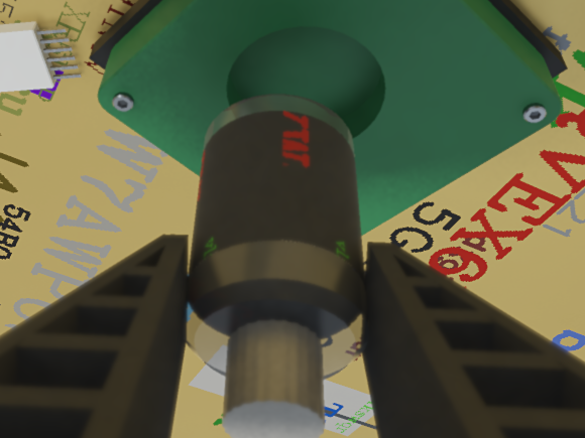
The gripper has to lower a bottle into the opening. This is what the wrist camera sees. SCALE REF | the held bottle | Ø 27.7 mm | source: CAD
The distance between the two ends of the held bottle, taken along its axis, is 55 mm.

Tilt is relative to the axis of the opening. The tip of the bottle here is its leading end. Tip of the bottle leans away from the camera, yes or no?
No
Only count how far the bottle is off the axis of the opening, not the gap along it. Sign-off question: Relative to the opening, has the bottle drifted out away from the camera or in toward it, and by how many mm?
Out away from the camera, 0.6 mm
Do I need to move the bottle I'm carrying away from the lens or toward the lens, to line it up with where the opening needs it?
I need to move it toward the lens.
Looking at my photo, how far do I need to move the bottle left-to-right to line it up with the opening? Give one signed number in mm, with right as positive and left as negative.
+5.1 mm
